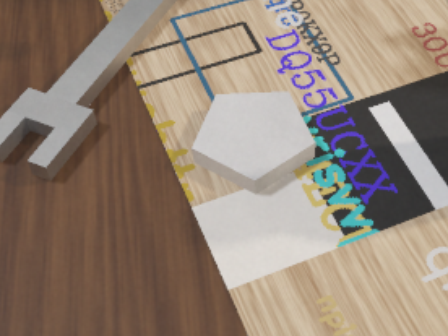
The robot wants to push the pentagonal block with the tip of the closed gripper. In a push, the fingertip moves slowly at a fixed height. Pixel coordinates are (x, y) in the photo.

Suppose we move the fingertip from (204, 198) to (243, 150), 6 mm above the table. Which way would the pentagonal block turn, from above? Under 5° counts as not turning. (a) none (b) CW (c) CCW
a
